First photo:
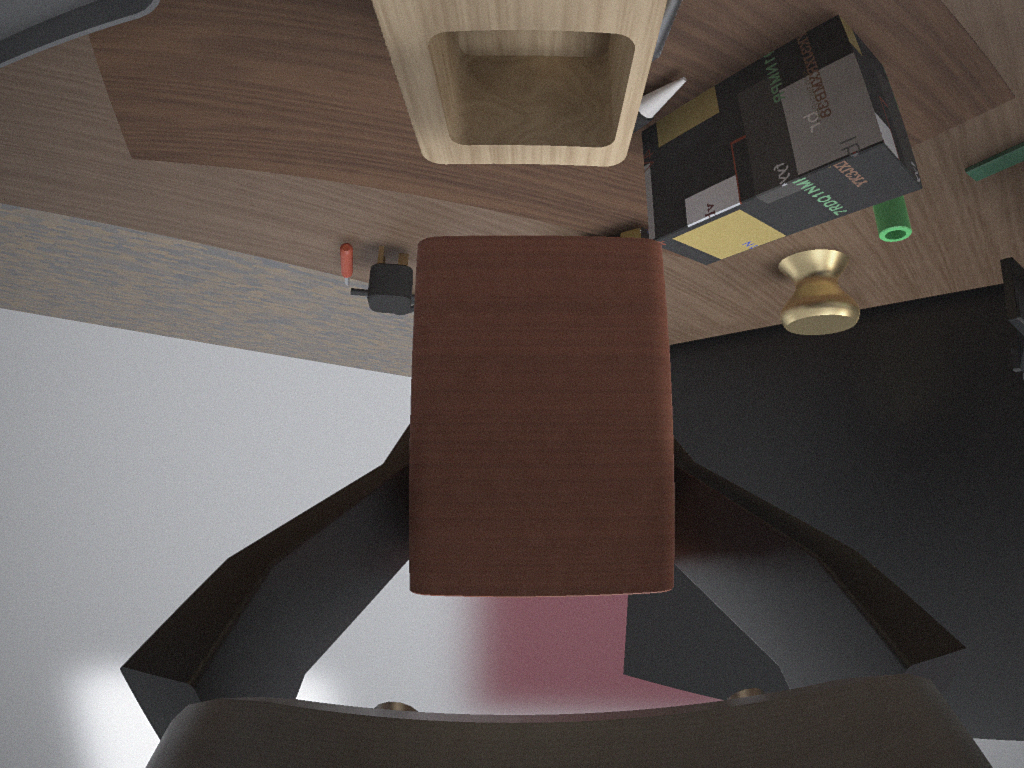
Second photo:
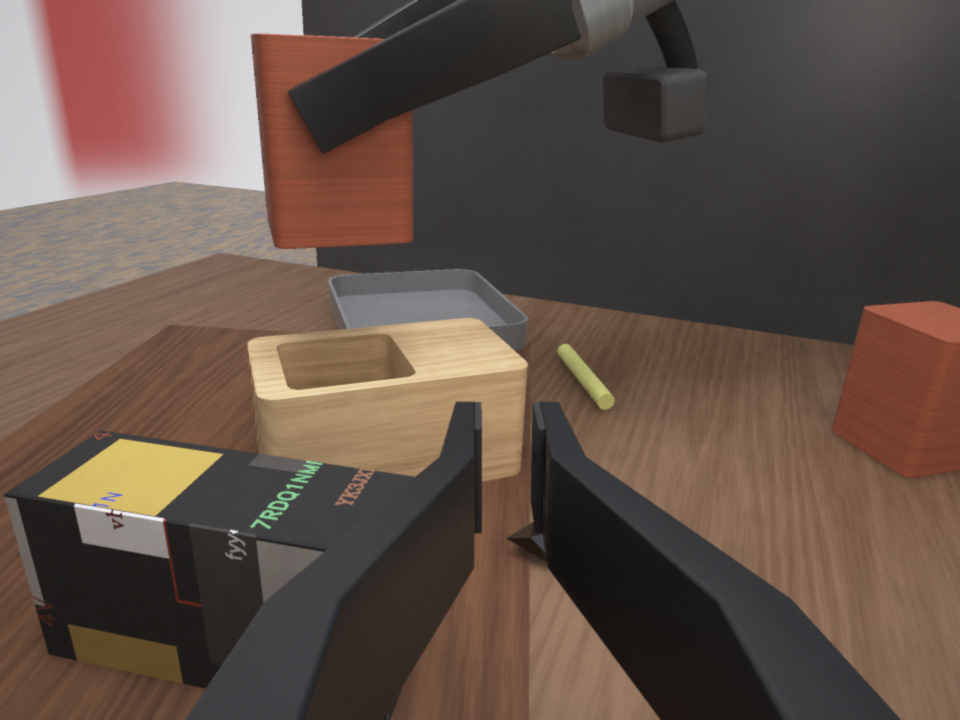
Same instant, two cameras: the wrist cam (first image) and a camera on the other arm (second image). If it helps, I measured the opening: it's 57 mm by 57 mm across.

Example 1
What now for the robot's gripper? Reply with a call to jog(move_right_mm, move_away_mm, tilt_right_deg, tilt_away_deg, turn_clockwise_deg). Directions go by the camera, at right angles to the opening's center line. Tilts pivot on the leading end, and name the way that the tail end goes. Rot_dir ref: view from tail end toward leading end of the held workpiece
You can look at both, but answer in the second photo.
jog(0.2, 2.6, 0, 2, -2)
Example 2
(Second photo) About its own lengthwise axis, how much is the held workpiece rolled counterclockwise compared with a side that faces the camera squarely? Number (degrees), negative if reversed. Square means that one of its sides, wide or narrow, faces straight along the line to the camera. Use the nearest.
8
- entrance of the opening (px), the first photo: (531, 94)
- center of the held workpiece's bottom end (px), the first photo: (536, 279)
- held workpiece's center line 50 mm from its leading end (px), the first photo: (538, 472)
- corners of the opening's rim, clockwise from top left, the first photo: (424, 32), (638, 35), (613, 148), (451, 145)
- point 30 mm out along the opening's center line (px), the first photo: (529, 174)
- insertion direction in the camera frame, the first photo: [0.03, -0.99, 0.17]
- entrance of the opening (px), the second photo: (343, 359)
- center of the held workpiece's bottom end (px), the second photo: (337, 229)
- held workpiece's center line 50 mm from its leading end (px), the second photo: (331, 106)
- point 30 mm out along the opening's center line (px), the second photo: (341, 298)
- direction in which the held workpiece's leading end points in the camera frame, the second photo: [-0.04, 0.91, 0.42]
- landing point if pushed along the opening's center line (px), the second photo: (343, 361)
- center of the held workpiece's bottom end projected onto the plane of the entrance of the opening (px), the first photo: (539, 96)
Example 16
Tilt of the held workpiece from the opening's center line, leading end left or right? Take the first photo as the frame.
left
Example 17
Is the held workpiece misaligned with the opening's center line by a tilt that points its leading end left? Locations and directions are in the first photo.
yes
